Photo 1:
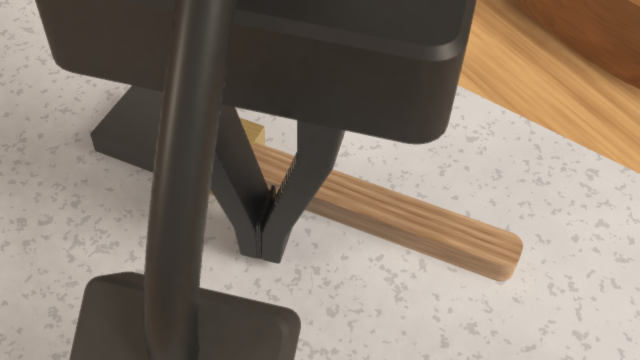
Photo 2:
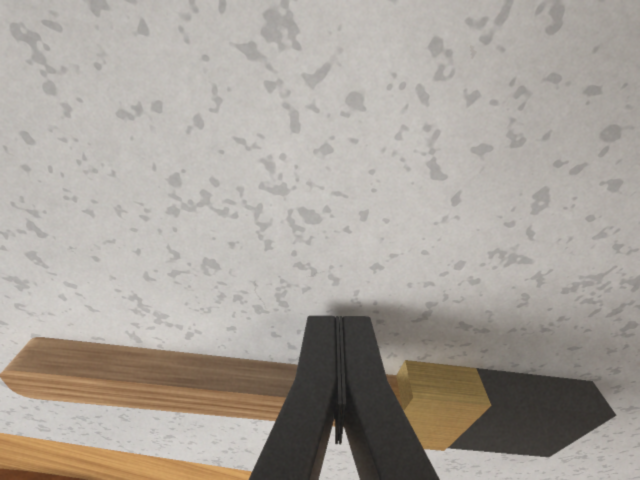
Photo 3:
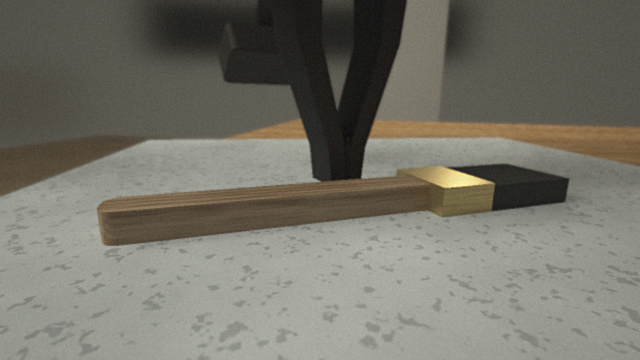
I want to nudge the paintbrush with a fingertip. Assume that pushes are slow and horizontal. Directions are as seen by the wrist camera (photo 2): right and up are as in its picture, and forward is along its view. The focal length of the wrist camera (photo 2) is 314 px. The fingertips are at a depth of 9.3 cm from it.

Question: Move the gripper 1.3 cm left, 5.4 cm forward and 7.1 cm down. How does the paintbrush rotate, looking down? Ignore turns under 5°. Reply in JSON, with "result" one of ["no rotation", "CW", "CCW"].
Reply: {"result": "CCW"}
